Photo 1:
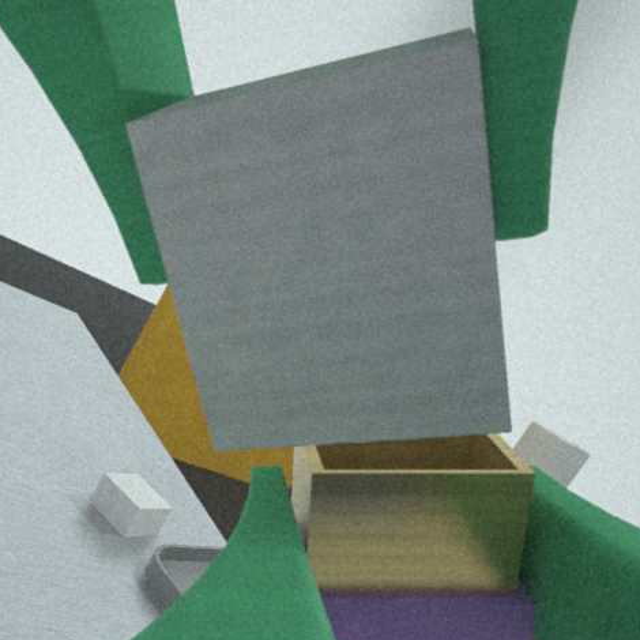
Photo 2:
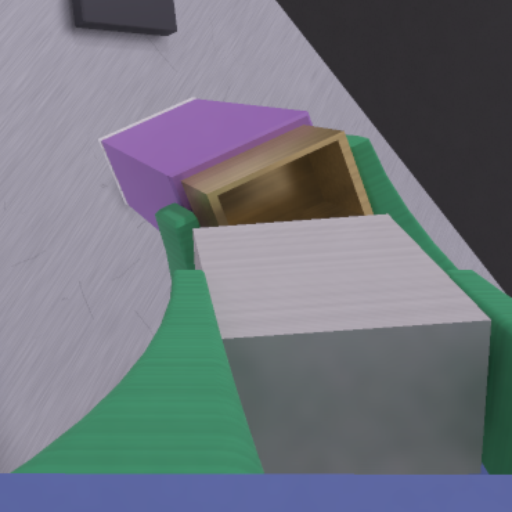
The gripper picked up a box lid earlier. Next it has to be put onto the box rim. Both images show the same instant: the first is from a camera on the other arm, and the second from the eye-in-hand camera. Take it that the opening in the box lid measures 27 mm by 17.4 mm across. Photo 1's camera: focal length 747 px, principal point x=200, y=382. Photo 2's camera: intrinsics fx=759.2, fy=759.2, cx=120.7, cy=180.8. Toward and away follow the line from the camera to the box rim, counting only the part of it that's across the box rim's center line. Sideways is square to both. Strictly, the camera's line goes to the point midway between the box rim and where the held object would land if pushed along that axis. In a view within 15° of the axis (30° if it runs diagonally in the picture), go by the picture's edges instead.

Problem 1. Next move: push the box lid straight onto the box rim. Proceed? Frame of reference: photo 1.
No. Swing the box lid's rear end 12° right and 8° away from the camera, pivoting on its leading end. Roll it 17° counterclockwise, as seen from its rear end. Shift the box lid 5.3 mm right and 9.4 mm away from the camera. Then guide it straight on.
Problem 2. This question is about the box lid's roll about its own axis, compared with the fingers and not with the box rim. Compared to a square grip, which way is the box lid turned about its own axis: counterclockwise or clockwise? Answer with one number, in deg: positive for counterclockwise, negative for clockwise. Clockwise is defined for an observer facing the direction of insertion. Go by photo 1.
5
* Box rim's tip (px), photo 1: x=405, y=444
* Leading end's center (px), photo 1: x=362, y=398
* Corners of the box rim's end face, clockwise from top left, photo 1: x=295, y=420, x=485, y=420, x=535, y=473, x=311, y=473
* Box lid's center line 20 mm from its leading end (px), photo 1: x=331, y=221
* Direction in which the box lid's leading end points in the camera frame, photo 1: [0.24, 0.89, 0.39]
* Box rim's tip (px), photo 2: x=292, y=205
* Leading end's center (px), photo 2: x=290, y=280
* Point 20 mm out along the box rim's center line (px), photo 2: x=351, y=229
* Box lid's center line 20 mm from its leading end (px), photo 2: x=322, y=345
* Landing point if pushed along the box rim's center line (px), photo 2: x=268, y=265
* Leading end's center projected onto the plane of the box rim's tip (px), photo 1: x=357, y=472
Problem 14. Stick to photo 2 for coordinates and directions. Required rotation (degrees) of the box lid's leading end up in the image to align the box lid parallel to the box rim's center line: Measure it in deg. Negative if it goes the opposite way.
-13
